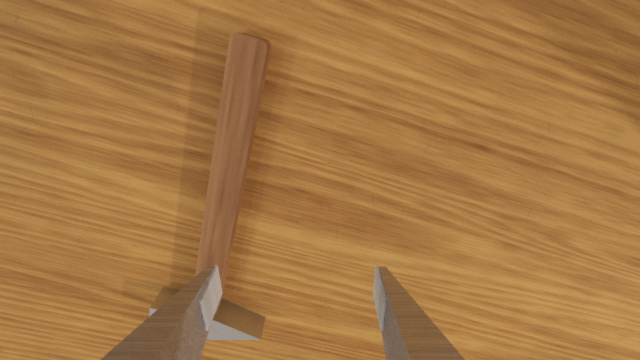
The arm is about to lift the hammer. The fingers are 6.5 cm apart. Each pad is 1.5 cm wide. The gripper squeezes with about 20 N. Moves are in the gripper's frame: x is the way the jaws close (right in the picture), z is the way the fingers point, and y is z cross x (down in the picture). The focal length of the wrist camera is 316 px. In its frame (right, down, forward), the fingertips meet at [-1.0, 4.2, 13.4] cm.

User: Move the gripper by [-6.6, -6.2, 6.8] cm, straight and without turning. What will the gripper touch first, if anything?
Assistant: Nothing

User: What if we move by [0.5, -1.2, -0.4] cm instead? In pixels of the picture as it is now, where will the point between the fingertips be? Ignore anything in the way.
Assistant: [307, 262]

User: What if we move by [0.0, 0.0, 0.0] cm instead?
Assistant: [297, 279]
